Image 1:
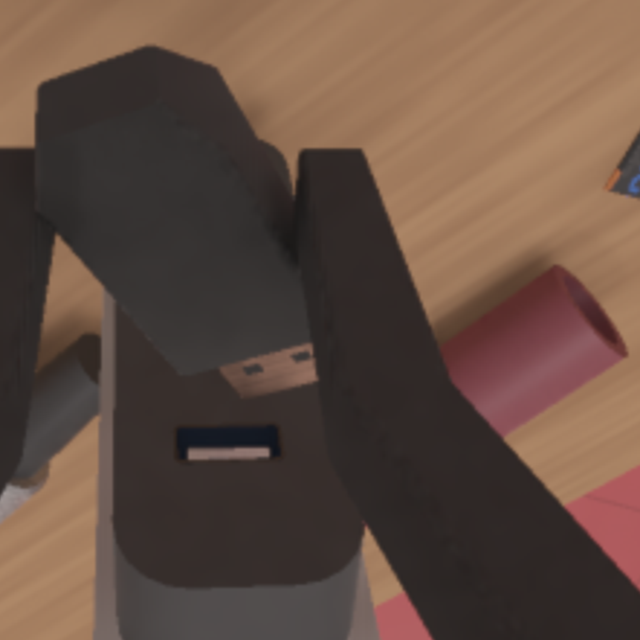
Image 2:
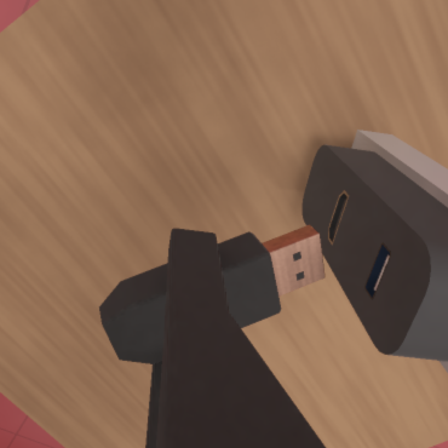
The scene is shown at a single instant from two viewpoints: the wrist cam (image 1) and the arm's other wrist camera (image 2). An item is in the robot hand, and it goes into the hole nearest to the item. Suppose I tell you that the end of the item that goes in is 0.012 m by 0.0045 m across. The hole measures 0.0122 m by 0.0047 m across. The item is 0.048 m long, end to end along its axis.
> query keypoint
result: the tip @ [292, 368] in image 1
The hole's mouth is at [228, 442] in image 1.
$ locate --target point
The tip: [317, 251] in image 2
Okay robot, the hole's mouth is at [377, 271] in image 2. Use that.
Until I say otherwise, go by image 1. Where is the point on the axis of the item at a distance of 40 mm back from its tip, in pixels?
[136, 149]

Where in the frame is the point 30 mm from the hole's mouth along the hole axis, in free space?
[235, 246]

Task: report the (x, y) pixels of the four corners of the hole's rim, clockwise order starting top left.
[176, 428], [277, 425], [281, 457], [177, 460]

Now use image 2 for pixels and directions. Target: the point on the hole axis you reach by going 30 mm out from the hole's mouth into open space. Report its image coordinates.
[252, 256]

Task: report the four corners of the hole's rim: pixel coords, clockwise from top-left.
[382, 243], [390, 253], [372, 298], [365, 287]

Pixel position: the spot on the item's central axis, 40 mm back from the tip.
[143, 320]

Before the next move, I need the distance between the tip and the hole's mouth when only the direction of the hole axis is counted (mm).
17.6 mm

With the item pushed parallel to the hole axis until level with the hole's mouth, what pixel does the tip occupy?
[396, 261]

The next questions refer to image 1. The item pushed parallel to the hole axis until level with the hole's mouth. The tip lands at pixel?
[283, 479]

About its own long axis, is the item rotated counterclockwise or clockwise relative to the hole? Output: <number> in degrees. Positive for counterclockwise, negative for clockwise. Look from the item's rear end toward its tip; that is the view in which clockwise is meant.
-2

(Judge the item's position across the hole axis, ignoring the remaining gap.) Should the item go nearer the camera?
No

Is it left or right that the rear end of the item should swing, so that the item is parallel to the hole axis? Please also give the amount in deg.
Right, 21°

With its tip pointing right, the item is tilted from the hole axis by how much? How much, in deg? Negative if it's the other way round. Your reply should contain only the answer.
+21

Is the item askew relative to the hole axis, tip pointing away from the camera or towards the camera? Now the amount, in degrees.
Away, 18°

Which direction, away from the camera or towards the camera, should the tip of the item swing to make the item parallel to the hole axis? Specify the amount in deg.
Towards, 18°
